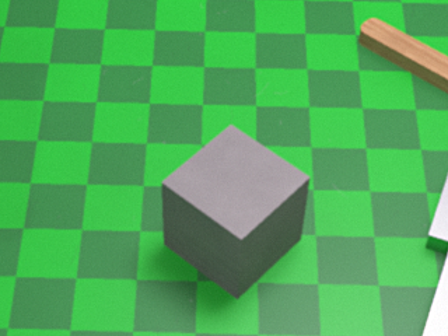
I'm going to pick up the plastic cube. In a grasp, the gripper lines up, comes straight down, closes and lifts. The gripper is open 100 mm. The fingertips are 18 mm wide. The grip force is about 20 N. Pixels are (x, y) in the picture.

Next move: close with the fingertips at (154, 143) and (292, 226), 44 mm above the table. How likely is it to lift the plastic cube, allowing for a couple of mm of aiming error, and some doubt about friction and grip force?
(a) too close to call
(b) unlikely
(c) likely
c
